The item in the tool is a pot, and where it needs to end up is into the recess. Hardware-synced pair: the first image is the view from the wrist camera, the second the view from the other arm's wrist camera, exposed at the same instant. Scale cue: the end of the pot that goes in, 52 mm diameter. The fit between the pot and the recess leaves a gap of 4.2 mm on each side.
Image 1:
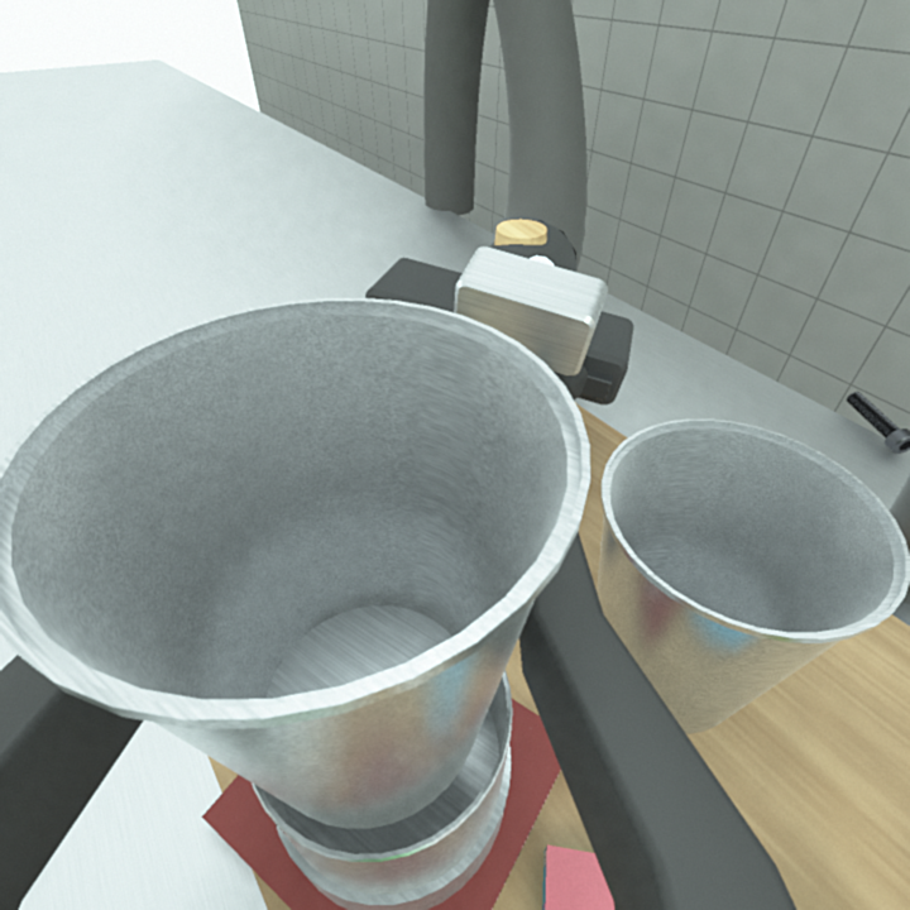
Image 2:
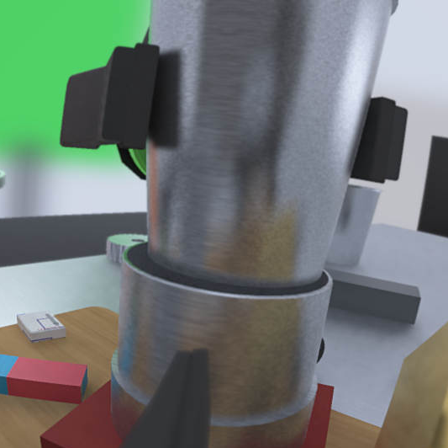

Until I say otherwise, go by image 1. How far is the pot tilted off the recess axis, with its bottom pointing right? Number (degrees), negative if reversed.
0
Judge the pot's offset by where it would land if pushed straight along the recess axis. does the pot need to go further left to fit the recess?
no
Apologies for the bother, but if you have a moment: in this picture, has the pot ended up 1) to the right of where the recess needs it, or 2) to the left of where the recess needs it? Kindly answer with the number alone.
2
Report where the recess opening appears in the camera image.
(380, 701)
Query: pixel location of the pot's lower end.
(371, 700)
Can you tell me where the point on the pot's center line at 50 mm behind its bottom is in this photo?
(342, 579)
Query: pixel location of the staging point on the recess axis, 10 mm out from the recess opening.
(376, 682)
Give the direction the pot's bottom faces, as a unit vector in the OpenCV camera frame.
[0.00, 0.73, 0.68]
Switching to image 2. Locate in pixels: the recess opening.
(228, 261)
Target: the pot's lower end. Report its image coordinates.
(235, 260)
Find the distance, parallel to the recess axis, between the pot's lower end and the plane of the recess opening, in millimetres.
1 mm
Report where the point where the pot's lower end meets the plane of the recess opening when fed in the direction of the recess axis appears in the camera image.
(234, 262)
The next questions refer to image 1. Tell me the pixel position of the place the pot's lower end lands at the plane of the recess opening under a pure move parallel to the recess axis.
(371, 701)
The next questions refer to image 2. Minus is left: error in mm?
2 mm
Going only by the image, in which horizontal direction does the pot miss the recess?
Rightward
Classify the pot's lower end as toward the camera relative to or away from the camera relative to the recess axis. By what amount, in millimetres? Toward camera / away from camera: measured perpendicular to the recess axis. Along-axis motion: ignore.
Away, 1 mm
